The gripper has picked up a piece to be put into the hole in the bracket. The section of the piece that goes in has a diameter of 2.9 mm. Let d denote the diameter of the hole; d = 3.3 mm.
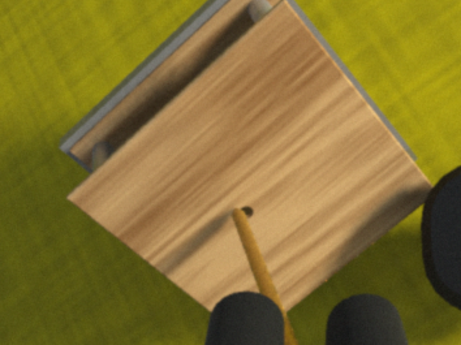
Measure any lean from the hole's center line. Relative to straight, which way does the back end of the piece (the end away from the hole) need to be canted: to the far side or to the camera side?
Far side
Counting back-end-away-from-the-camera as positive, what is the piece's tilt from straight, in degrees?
-7 degrees
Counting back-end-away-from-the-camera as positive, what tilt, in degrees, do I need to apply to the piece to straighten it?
7 degrees
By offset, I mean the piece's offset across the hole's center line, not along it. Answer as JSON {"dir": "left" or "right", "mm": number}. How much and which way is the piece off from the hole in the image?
{"dir": "left", "mm": 2}
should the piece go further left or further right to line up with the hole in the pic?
further right
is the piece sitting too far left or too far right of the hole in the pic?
too far left
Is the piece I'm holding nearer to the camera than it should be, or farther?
It's nearer than it should be.
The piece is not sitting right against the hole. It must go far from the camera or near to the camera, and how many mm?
Far from the camera, by 2 mm.
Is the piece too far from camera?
No
